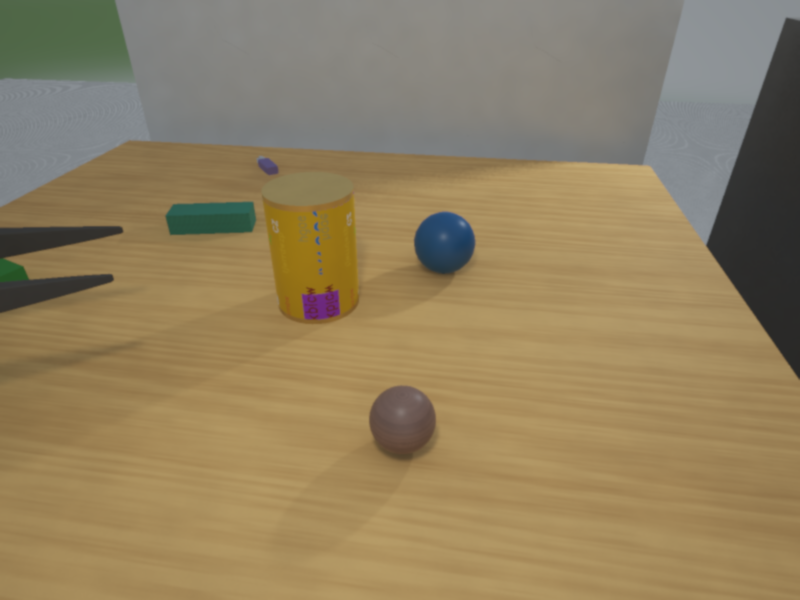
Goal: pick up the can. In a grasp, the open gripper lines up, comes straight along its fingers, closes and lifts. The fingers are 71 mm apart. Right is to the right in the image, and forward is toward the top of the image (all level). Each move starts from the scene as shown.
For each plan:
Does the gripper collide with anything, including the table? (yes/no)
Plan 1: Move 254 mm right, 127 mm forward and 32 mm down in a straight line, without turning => yes
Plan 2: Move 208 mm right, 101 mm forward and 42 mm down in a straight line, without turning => yes
